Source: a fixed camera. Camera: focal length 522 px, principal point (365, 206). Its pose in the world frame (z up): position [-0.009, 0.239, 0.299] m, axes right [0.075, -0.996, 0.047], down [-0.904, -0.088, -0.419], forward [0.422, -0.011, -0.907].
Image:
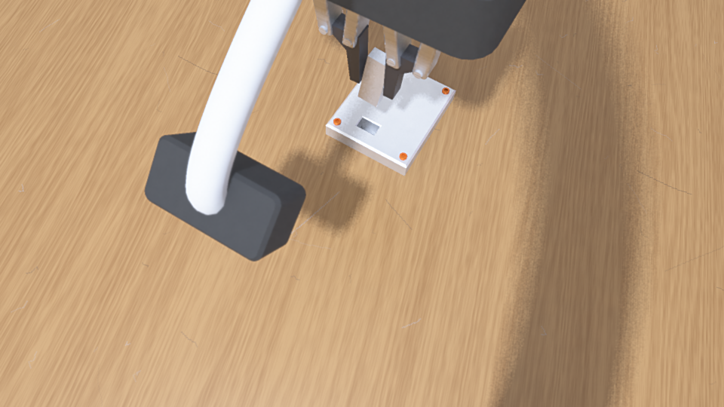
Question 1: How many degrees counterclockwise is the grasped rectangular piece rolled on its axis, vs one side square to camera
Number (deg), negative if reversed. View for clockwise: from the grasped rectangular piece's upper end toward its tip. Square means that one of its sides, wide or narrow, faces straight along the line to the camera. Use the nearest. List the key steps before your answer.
Across its tip, its midline runs from (360, 92) to (379, 103)
Square to the camera, that would run from (359, 94) to (380, 100)
So it's rolled about 17° clockwise
=> -17

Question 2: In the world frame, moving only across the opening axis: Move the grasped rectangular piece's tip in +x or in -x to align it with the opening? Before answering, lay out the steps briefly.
Move right ≈ 0.5 mm, along [0.00, -1.00, 0.00]
Move away from the camera ≈ 1.2 mm, along [1.00, 0.00, 0.00]
x: 0.5 × 0.0 + 1.2 × 1.0 = 1.2 mm
=> +x

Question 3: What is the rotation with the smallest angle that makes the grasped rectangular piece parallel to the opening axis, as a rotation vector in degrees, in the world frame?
[-7, -1, 0]

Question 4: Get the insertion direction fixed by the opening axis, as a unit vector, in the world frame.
[0.00, 0.00, -1.00]

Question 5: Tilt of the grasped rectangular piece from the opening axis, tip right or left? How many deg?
left, 7 degrees

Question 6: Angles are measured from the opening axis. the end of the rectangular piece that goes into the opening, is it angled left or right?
left

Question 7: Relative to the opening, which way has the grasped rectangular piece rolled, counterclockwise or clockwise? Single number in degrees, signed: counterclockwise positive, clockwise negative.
0

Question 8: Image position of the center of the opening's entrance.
(368, 125)

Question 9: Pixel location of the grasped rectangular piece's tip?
(370, 97)

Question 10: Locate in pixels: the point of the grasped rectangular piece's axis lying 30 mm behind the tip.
(379, 64)

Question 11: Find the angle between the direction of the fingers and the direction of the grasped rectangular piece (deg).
9 degrees

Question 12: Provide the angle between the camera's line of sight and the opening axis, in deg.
34 degrees

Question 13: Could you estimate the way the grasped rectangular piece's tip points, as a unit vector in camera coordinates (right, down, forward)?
[-0.17, 0.41, 0.90]

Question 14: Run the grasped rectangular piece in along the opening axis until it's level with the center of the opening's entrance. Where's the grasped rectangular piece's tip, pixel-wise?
(367, 127)

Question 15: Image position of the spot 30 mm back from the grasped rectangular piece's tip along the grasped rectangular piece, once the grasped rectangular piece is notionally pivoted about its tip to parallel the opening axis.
(373, 64)
